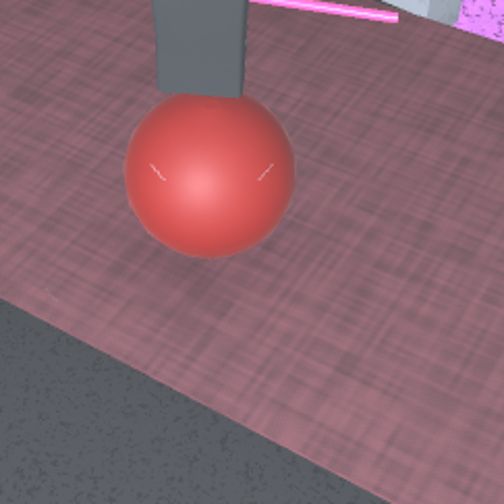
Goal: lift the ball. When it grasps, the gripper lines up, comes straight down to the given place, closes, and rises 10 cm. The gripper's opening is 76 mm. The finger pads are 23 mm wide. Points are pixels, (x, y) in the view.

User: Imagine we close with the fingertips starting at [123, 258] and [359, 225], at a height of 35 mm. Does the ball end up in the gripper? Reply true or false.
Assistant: false
